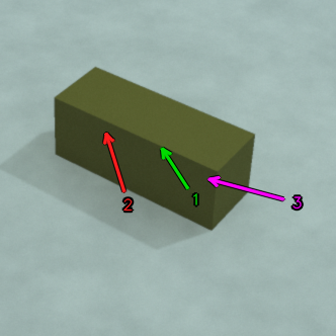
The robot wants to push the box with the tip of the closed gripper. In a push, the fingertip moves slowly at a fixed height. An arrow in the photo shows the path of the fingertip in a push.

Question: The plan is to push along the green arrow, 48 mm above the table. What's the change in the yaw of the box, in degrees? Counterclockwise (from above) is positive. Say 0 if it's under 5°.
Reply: 11
